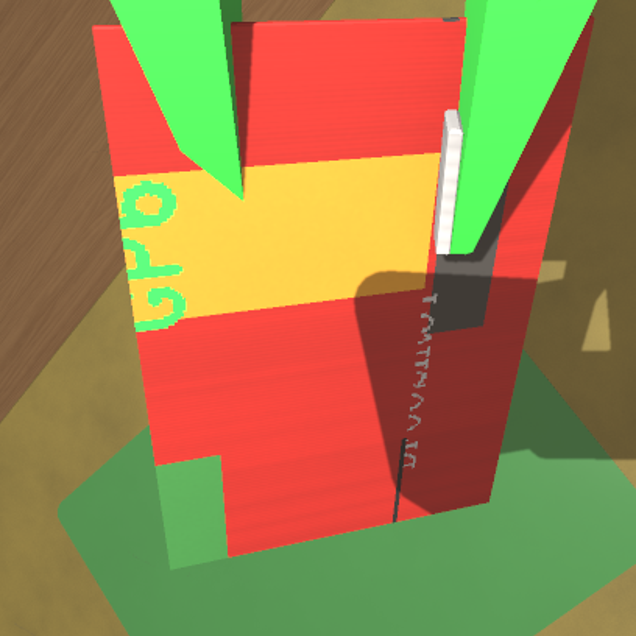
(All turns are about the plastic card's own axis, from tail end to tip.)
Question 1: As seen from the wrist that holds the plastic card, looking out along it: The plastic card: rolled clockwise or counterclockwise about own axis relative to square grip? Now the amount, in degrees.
Counterclockwise, 15°
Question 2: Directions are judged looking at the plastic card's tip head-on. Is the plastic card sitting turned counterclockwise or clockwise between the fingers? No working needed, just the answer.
Clockwise
